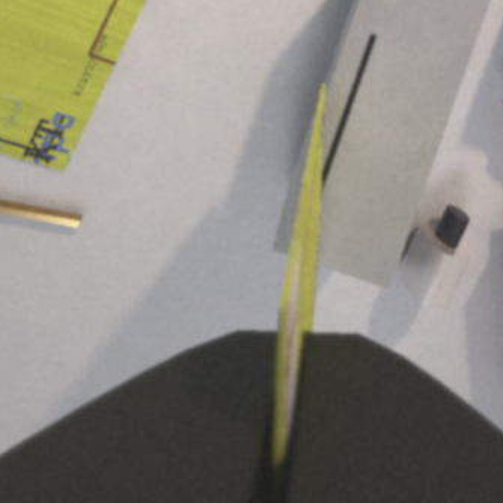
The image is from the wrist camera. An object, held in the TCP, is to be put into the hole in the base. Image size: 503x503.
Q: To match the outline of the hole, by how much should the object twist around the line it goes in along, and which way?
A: Clockwise, 17.1°.
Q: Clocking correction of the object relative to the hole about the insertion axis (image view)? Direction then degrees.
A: CW 17.1 deg
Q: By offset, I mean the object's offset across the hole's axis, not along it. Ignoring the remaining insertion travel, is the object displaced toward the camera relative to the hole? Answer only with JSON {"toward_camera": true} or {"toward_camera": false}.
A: {"toward_camera": false}
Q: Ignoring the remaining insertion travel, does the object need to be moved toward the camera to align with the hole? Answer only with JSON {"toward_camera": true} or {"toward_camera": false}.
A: {"toward_camera": true}
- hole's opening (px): (342, 124)
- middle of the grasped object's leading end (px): (320, 178)
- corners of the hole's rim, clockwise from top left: (370, 34), (376, 36), (314, 215), (307, 213)
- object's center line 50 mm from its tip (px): (304, 309)
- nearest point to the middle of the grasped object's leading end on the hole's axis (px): (342, 126)
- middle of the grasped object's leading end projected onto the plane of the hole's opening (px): (320, 176)
